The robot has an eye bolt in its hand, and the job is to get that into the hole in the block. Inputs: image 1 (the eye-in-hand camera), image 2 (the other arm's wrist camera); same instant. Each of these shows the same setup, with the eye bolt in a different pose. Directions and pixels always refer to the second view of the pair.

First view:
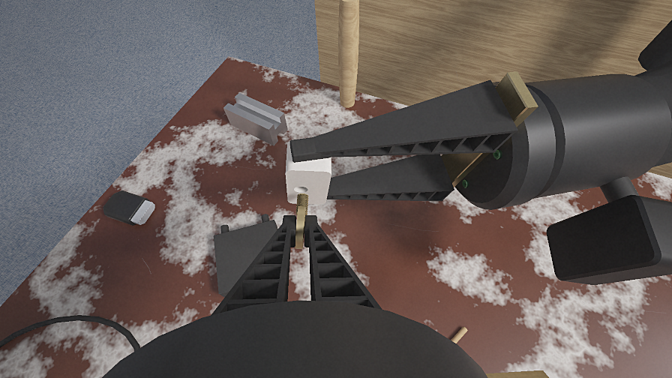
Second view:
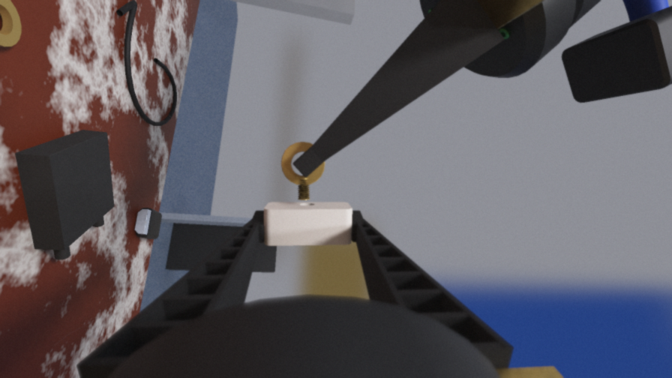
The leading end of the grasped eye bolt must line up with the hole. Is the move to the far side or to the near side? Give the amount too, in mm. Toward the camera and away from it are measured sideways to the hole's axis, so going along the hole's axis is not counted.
1.1 mm to the far side
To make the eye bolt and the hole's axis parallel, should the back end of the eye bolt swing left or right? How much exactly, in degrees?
1° right
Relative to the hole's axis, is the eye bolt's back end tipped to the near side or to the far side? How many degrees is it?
2° to the far side
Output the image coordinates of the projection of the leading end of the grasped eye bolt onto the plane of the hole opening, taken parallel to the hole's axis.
(303, 204)
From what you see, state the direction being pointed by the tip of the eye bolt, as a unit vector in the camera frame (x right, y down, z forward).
[0.01, 1.00, 0.07]

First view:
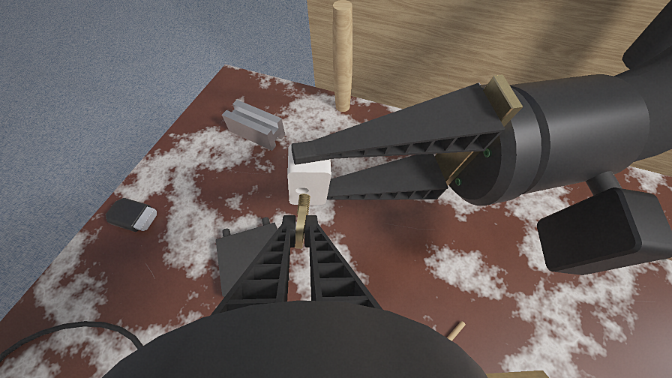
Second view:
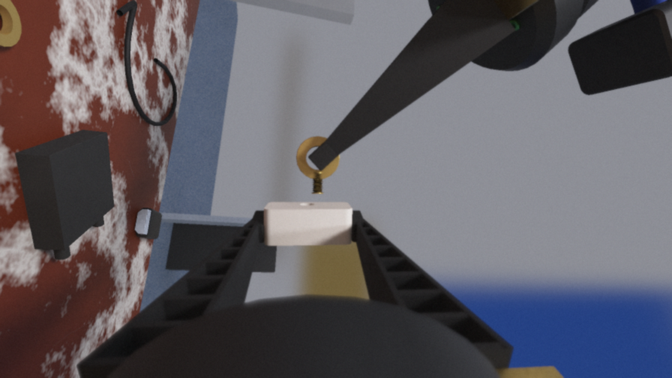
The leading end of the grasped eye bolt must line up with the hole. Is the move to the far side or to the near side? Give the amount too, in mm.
1.3 mm to the far side
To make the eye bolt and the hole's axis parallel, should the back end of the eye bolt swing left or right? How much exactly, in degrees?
0°
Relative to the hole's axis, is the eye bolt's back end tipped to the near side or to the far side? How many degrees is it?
6° to the far side
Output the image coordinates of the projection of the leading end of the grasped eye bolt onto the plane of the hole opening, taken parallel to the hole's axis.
(317, 204)
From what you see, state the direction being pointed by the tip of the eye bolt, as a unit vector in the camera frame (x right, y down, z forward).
[-0.01, 1.00, 0.00]
